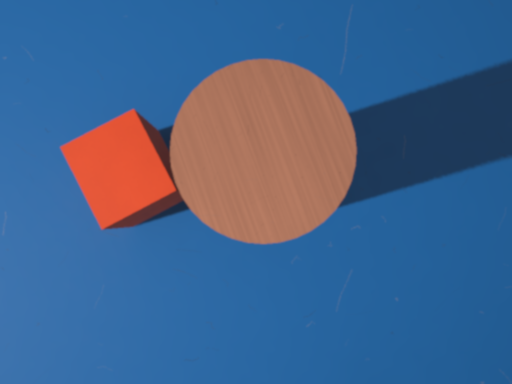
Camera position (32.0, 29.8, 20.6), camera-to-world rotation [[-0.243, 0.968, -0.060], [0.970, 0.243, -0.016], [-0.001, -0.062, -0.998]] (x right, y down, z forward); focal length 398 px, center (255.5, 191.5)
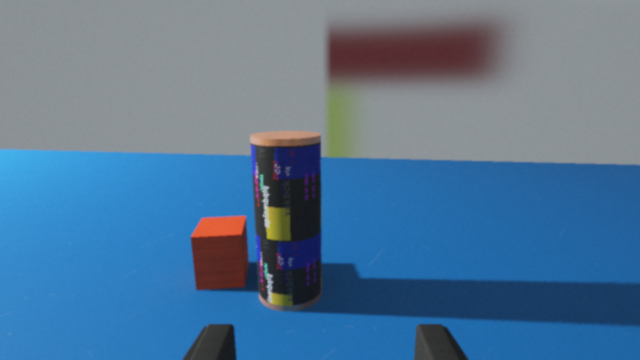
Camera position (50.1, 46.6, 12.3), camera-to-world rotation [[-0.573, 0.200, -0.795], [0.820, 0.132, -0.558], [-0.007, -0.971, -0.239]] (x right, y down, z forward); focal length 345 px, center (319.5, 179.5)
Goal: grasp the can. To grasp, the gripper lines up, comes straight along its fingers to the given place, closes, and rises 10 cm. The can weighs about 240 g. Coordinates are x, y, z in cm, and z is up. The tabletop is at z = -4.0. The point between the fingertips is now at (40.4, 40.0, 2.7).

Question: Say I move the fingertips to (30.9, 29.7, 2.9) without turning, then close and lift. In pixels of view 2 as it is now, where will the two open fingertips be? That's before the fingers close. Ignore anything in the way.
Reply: (238, 219) and (329, 219)

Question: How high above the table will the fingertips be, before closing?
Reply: 6.9 cm

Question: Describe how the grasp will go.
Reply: It's held firmly, and lifts cleanly.
